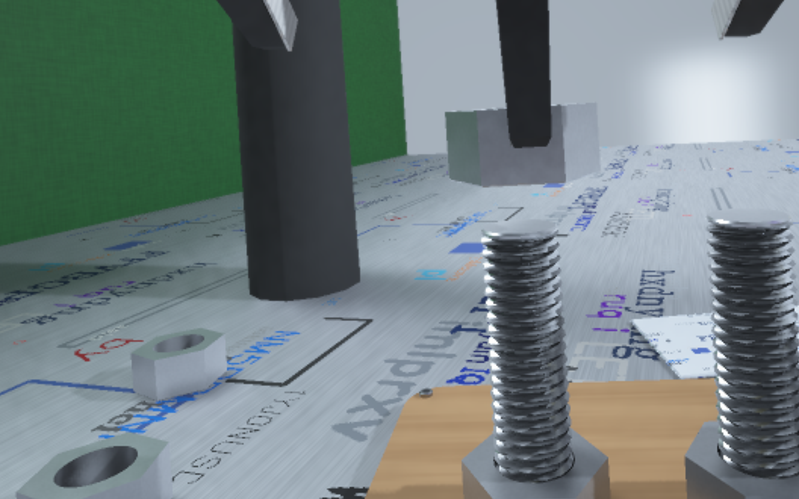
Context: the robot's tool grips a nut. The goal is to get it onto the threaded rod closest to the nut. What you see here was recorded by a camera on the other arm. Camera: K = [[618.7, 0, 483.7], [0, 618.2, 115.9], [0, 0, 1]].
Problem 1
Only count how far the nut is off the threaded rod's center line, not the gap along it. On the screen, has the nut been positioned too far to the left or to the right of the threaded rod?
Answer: It has been positioned too far to the right.

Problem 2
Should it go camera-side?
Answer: No.
